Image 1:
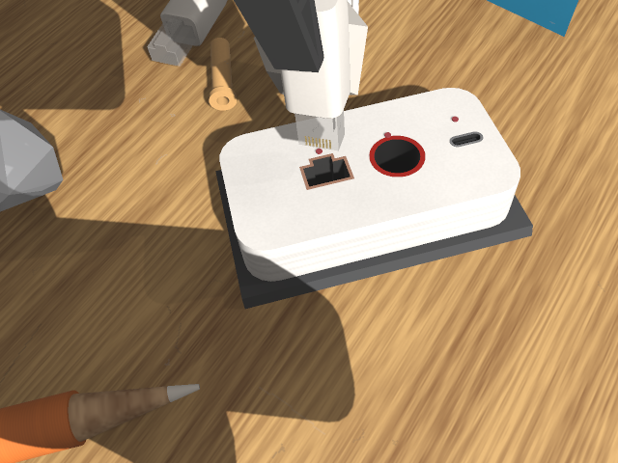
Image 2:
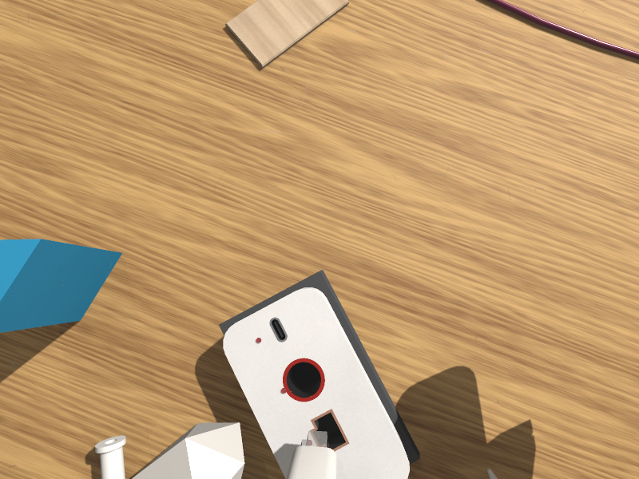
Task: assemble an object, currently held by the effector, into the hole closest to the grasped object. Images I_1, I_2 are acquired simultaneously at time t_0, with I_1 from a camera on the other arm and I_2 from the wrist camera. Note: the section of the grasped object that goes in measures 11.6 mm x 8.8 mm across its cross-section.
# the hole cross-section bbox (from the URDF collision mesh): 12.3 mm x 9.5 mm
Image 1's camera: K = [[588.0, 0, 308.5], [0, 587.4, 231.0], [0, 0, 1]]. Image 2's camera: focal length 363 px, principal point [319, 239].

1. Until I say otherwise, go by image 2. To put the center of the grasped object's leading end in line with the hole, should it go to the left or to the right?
Right
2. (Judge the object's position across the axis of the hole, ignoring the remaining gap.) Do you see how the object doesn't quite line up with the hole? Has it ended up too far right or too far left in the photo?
It's ended up too far left.
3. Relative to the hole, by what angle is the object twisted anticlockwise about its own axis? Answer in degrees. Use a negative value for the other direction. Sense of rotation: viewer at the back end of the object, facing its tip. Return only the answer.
-31
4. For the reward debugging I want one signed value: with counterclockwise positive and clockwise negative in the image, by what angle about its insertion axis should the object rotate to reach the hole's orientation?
31°
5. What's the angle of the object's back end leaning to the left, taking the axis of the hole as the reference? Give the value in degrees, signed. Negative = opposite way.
1
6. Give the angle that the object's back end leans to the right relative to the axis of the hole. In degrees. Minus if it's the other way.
-1
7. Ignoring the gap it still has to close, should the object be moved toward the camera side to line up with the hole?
Yes
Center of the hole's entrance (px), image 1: [326, 172]
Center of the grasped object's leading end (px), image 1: [321, 140]
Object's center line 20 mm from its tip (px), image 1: [317, 84]
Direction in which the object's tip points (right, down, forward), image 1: [0.08, 0.59, 0.80]
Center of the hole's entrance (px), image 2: [329, 431]
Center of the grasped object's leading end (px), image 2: [317, 447]
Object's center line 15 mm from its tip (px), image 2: [313, 470]
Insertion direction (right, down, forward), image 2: [0.04, 0.09, 0.99]
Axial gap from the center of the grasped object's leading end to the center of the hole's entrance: 0.87 cm
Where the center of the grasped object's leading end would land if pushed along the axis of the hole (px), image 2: [318, 436]
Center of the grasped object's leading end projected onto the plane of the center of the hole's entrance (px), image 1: [323, 160]
